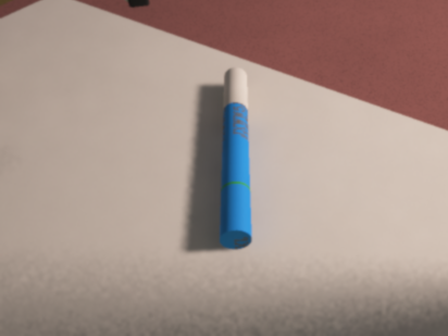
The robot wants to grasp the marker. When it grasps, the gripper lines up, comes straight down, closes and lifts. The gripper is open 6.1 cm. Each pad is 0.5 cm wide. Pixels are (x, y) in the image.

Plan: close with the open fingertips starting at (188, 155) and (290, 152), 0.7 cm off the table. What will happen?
It's held firmly, and lifts cleanly.
